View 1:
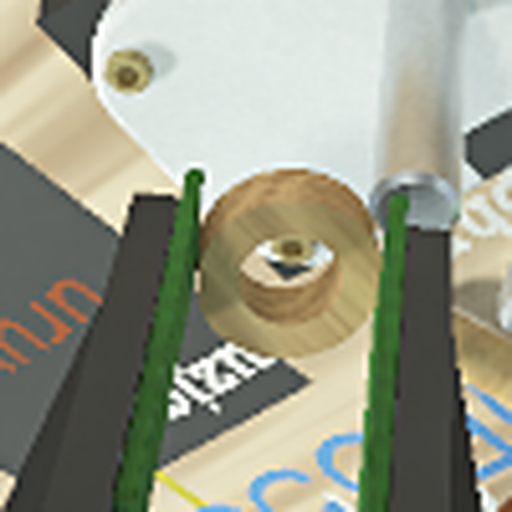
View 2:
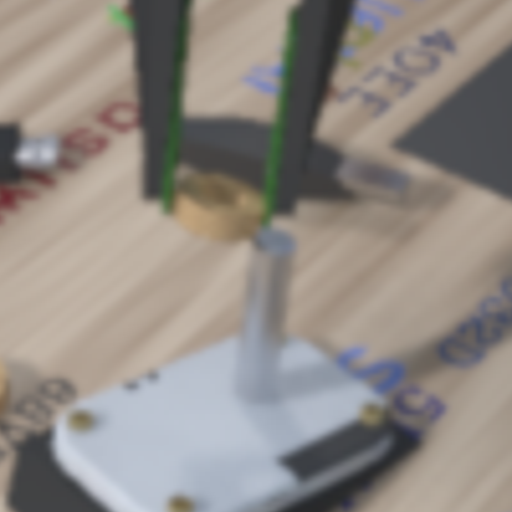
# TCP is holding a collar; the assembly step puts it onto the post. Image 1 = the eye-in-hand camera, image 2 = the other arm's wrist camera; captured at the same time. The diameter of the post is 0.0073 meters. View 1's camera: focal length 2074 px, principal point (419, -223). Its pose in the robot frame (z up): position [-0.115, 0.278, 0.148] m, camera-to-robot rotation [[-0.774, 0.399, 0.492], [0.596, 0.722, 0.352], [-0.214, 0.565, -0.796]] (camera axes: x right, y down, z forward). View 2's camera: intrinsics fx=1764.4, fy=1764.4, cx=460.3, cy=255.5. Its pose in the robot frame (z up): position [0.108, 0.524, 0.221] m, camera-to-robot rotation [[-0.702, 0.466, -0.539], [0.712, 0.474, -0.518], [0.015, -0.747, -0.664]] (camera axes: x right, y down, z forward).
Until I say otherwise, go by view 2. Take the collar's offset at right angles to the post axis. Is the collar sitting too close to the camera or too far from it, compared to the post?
Too close
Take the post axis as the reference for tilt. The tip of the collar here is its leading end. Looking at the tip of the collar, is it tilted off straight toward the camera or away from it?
Toward
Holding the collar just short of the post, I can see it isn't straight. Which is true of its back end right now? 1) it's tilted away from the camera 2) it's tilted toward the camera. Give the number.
1
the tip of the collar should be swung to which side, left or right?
right
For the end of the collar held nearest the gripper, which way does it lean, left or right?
right
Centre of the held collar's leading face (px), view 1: (286, 245)
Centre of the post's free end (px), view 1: (414, 213)
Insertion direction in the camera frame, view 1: [0.04, -0.46, 0.88]
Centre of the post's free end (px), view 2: (274, 237)
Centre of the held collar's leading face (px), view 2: (214, 221)
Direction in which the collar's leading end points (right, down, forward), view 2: [-0.30, 0.87, 0.40]
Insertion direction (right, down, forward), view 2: [-0.17, 0.83, 0.53]
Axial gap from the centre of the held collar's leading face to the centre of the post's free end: 0.003 m
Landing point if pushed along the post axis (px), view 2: (212, 237)
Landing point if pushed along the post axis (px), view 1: (290, 219)
